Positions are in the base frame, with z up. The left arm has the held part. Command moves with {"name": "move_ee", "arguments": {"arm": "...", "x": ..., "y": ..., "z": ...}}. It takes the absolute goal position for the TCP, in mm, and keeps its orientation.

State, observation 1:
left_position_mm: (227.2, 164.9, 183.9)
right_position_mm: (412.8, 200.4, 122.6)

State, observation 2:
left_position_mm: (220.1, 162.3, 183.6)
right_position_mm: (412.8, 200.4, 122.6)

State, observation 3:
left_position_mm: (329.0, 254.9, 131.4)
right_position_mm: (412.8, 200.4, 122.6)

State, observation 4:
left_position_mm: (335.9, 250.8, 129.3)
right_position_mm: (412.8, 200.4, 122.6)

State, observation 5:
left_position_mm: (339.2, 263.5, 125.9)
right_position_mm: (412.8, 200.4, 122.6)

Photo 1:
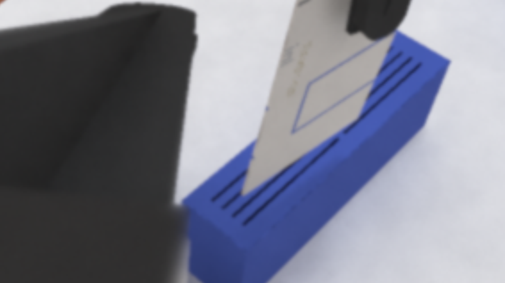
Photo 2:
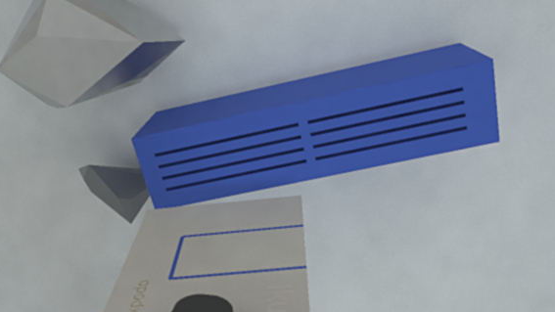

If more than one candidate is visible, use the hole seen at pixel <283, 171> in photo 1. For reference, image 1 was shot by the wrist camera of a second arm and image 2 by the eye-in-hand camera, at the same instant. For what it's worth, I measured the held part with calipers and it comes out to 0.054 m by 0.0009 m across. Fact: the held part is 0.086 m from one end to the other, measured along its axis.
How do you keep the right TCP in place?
{"name": "move_ee", "arguments": {"arm": "right", "x": 412.8, "y": 200.4, "z": 122.6}}
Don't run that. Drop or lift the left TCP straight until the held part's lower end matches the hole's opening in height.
{"name": "move_ee", "arguments": {"arm": "left", "x": 339.2, "y": 263.5, "z": 107.2}}
